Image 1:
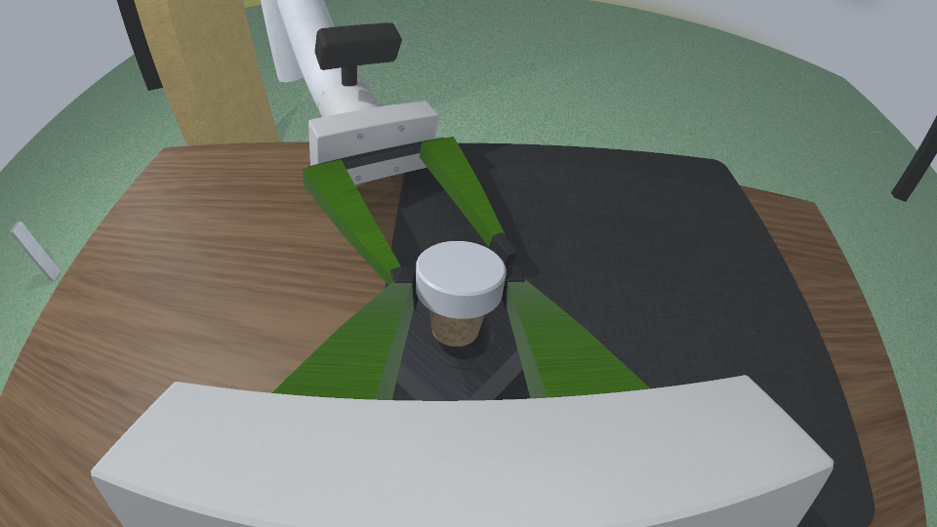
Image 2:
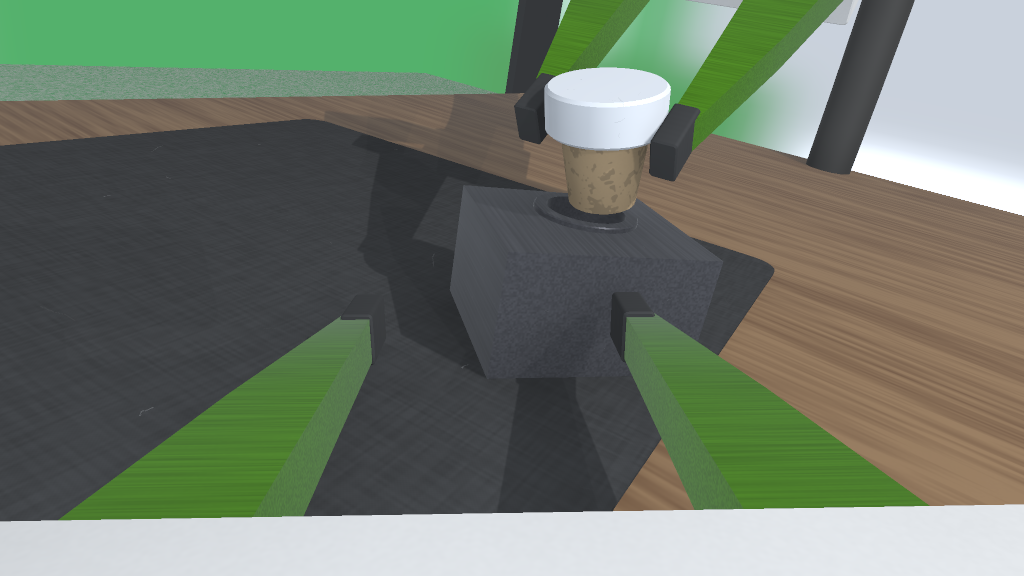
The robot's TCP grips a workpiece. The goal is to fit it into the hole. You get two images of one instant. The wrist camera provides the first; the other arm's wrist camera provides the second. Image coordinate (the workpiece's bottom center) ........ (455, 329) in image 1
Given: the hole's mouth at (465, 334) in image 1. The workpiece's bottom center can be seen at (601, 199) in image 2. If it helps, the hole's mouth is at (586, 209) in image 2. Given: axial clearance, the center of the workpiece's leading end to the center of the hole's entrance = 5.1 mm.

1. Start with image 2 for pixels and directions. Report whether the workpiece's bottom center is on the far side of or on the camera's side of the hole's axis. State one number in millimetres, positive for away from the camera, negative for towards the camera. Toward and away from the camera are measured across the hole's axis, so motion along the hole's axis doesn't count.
-1.5
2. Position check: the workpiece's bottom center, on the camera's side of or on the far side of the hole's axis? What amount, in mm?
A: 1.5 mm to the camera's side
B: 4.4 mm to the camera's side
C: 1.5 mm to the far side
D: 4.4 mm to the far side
A
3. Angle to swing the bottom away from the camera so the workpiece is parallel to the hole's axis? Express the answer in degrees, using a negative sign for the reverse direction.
-11
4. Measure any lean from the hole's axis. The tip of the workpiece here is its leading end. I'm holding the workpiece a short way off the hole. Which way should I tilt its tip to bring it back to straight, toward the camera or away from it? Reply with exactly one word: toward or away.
toward
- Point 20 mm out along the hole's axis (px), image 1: (465, 312)
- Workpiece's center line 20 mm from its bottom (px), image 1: (458, 298)
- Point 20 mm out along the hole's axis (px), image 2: (598, 152)
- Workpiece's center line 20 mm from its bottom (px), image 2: (604, 143)
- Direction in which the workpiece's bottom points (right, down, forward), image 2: [0.04, 0.83, 0.56]
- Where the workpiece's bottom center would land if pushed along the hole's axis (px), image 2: (598, 213)
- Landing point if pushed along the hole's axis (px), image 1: (455, 334)
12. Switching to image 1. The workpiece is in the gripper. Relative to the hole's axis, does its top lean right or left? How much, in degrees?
5° right
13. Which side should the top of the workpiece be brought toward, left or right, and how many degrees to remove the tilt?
Left, 5°
